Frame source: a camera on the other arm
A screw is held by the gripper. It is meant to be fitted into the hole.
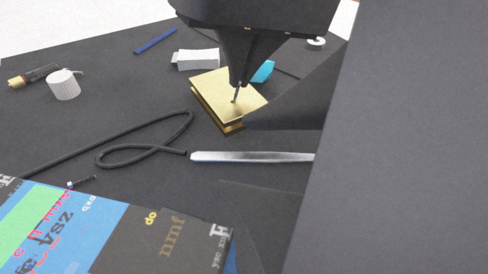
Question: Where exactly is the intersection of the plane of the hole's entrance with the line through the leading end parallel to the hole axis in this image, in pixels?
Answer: (234,101)
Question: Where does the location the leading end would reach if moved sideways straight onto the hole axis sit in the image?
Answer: (232,100)
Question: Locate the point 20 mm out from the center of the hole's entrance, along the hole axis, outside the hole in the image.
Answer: (231,81)
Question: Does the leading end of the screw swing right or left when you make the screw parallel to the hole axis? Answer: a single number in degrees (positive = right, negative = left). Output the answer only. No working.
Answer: 17
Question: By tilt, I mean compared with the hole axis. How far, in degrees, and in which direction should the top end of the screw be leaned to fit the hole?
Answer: 17° to the left
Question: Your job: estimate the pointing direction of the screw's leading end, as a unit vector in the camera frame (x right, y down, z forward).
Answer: [-0.26, 0.79, 0.56]
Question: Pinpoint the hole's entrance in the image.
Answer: (232,101)
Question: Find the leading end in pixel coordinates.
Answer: (234,100)
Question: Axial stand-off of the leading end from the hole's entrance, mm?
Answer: 1.7 mm
